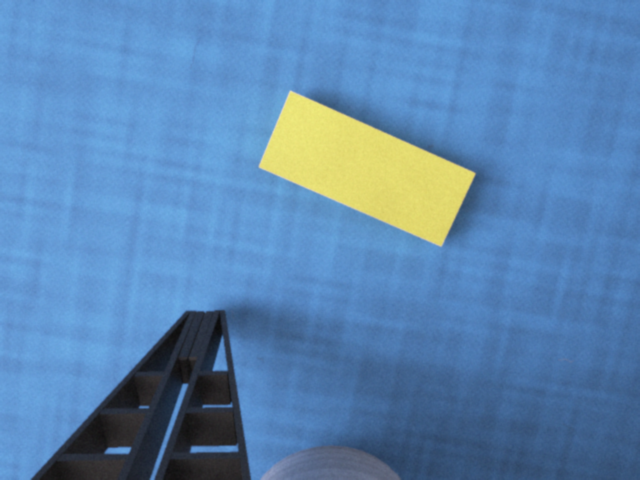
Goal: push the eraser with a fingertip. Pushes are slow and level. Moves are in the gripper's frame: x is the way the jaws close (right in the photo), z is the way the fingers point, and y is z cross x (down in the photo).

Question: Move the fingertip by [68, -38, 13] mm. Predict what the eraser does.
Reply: It slides, and turns counterclockwise by about 35° (seen from above).

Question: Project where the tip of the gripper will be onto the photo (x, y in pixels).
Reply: [447, 176]

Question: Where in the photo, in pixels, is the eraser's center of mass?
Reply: [365, 170]
